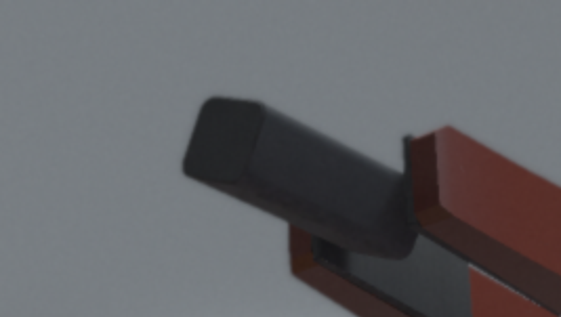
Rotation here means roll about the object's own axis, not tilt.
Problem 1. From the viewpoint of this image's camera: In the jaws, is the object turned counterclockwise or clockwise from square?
clockwise
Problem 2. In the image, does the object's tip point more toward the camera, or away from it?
toward
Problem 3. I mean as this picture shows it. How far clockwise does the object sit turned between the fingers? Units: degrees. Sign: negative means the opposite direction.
+28
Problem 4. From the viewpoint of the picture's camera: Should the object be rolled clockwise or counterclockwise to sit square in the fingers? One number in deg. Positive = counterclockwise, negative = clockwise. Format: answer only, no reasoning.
+28
